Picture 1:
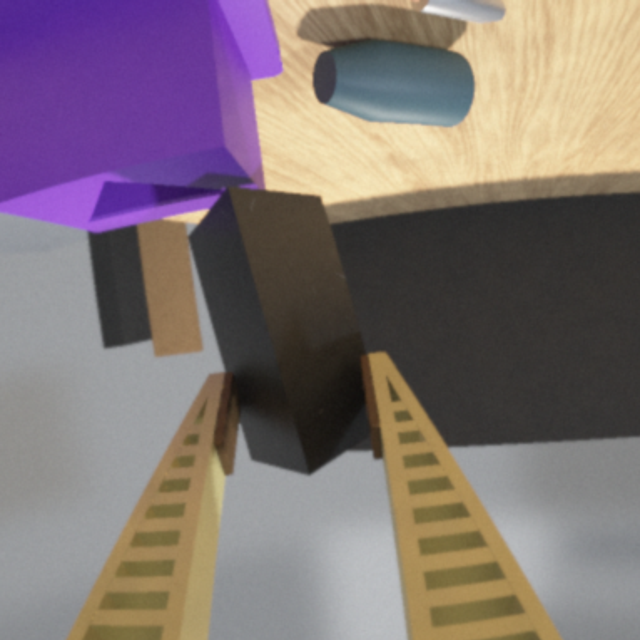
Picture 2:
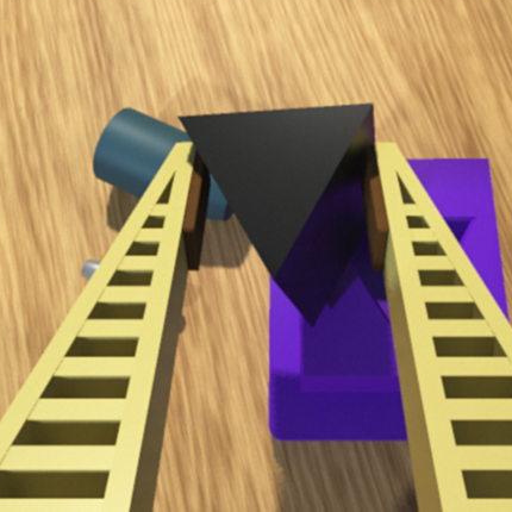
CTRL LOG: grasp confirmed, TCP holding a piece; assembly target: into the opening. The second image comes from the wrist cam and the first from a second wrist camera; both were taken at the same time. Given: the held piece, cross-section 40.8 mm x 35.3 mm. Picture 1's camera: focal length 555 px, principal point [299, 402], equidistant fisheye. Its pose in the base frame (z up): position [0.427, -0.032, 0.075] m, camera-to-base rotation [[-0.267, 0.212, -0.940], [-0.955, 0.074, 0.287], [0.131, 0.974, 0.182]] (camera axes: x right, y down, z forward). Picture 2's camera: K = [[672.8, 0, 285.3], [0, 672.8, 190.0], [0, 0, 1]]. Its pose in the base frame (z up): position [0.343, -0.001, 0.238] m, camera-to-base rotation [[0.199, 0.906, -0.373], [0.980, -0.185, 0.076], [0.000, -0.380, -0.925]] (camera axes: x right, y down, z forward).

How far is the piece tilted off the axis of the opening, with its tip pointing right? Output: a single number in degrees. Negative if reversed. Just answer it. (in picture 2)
7
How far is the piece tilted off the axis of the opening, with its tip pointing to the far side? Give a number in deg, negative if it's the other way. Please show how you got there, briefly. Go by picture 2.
Tip at [311, 247]
50 mm back along its center line: [286, 193]
If it were straight, that would be at [319, 180]
The difference has a component of 21.1 px to the near side
At about 4.11 px/mm, that's 21.1 / 4.11 = 5.1 mm
Its tail end leans asin(5.1 / 50) = 6° that way, so its tip points to the far side
So: 6
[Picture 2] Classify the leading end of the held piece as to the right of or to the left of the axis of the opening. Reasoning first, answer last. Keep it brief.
Tip at [311, 247], opening at [401, 260]
Gap along the axis ≈ 7.2 mm
Pushed straight in, it lands at [310, 254]
Its miss has a component of 88.3 px left
Scale that way ≈ 3.31 px/mm
Offset = 88.3 / 3.31 = 26.7 mm
So: Left
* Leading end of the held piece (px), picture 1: [246, 207]
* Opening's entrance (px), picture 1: [143, 199]
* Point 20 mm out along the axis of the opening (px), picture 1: [152, 269]
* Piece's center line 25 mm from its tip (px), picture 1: [270, 295]
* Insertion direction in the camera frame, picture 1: [-0.13, -0.97, -0.18]
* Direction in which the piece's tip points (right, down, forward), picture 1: [-0.27, -0.96, -0.11]
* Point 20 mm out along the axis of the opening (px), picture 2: [413, 239]
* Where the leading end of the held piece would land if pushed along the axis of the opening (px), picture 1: [242, 181]
